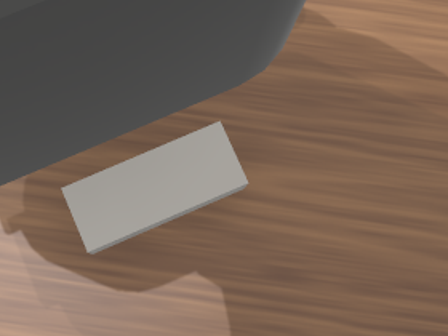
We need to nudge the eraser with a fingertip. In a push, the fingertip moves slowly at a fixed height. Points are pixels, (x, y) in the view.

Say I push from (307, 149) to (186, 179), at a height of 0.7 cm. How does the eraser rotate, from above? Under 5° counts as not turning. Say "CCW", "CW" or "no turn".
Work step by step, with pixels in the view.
In the view, it goes mostly left.
The center of mass is at (155, 188).
The push's line passes through the center of mass.
Pushing left, through the center of mass, slides it with almost no turn.
Answer: no turn
